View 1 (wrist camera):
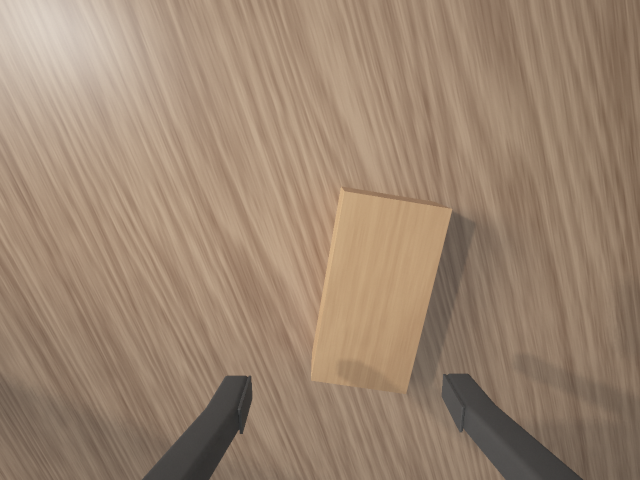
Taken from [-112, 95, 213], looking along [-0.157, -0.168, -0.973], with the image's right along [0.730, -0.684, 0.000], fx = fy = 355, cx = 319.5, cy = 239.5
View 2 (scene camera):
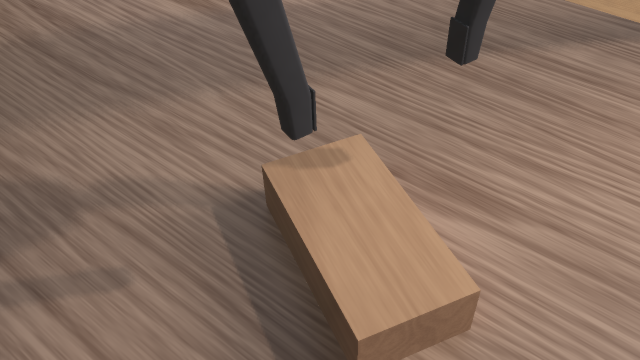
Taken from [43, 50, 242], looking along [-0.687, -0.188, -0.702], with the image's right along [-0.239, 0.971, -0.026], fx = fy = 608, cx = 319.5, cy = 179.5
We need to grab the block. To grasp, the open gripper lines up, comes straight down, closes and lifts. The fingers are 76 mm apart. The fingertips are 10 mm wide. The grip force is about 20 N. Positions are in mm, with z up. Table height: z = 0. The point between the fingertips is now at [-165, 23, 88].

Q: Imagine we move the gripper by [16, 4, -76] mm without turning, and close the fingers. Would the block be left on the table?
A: Yes

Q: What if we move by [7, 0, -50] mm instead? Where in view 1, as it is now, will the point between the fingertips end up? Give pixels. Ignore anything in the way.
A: [349, 318]

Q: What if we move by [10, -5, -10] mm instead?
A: [371, 365]

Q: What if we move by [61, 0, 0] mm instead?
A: [468, 287]

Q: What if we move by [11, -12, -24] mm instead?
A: [378, 355]
